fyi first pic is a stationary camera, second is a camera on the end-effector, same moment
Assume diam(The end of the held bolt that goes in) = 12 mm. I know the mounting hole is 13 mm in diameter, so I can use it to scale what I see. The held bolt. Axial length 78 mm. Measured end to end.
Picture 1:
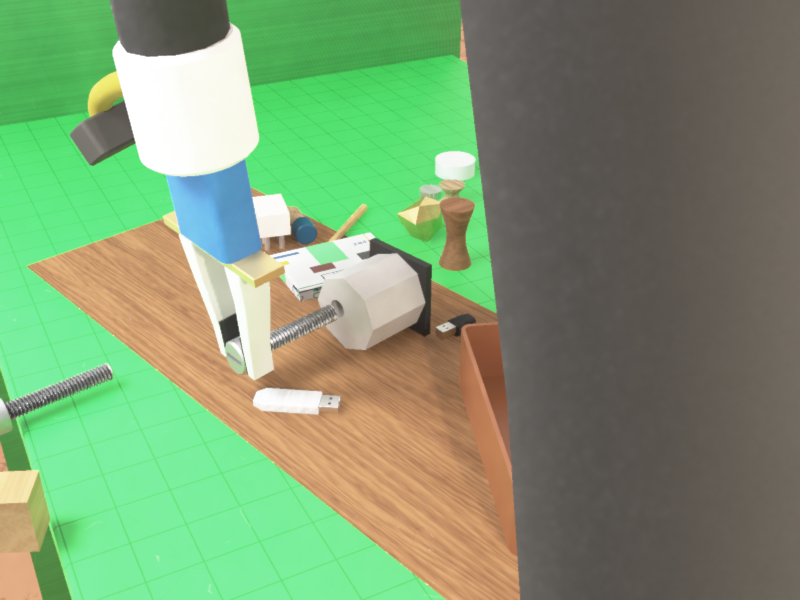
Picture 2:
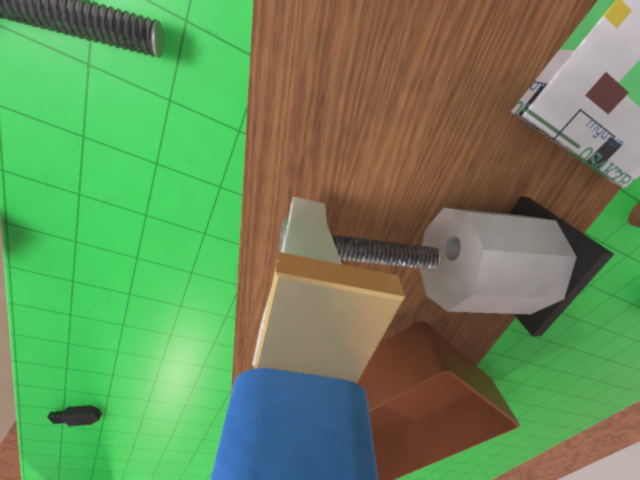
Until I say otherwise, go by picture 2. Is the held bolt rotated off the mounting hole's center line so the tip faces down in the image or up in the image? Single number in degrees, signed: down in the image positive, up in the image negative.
+3
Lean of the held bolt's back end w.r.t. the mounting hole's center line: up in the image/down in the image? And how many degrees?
3° up
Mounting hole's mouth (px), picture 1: (337, 308)
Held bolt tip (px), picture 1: (332, 312)
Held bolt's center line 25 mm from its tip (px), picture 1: (302, 326)
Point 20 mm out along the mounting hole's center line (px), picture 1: (314, 319)
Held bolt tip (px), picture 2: (434, 258)
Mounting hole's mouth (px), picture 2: (452, 247)
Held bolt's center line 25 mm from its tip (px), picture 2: (388, 253)
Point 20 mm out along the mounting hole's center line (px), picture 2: (416, 245)
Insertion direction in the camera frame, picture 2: [0.98, 0.07, 0.18]
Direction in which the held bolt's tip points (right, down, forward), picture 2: [0.98, 0.12, 0.19]
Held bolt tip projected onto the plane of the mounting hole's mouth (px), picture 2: (451, 260)
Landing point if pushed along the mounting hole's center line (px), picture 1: (342, 307)
